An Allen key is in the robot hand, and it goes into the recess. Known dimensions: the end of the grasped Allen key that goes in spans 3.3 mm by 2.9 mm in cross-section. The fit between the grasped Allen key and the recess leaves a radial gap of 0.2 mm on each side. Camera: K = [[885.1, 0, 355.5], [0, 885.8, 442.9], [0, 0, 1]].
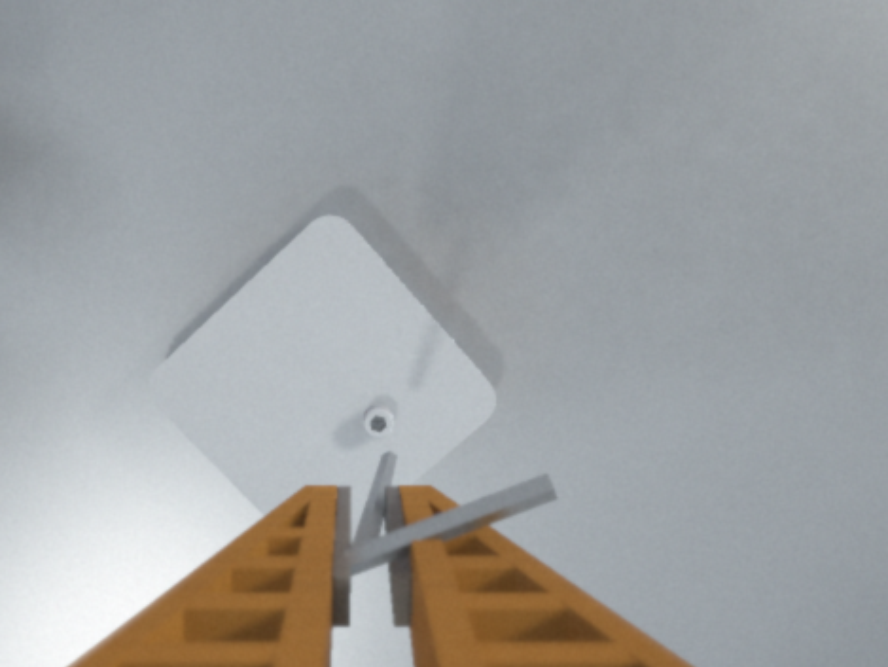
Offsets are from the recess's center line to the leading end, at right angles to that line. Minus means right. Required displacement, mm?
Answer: 1.8 mm
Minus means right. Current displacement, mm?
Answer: -1.8 mm
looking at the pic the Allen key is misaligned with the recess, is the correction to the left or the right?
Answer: to the left
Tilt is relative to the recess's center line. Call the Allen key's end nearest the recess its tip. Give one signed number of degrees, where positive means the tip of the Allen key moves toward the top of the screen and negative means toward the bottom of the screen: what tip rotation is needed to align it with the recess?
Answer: 6
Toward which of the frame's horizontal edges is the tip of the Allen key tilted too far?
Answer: Toward the bottom edge
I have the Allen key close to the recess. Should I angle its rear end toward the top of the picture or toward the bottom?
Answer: Bottom
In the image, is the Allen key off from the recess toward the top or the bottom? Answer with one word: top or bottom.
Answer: bottom
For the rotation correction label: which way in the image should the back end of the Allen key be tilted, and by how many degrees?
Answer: Right, 5°
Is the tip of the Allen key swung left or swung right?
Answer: It's swung right.
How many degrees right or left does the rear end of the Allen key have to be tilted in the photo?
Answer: 5° right.
